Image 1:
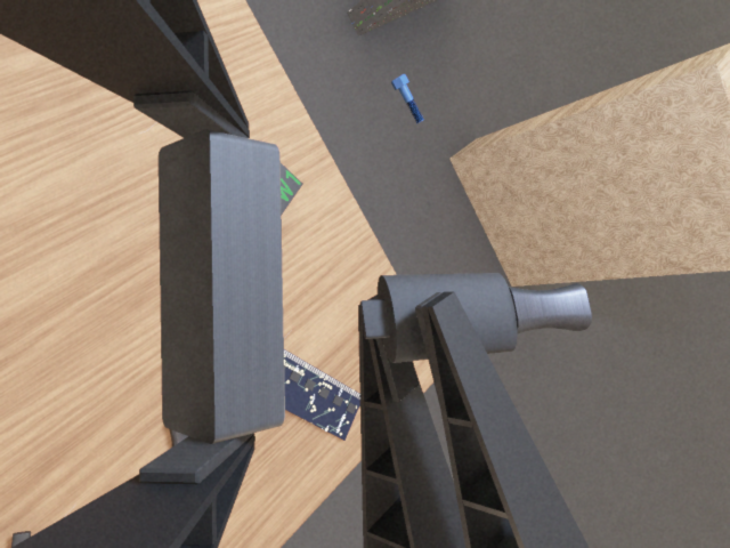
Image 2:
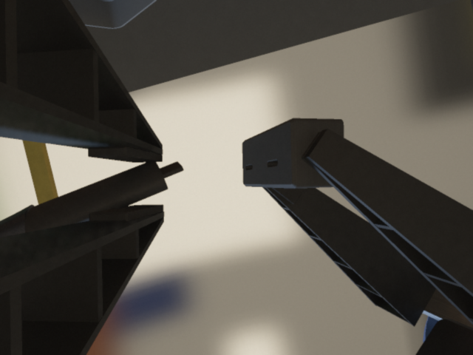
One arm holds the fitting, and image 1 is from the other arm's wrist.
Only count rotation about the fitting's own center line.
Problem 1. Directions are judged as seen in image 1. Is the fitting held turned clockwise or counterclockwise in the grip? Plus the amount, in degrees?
15 degrees counterclockwise
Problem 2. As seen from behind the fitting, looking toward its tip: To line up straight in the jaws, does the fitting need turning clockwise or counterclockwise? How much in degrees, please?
15 degrees counterclockwise
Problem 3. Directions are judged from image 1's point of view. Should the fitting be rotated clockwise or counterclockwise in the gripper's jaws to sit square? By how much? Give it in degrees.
15 degrees clockwise
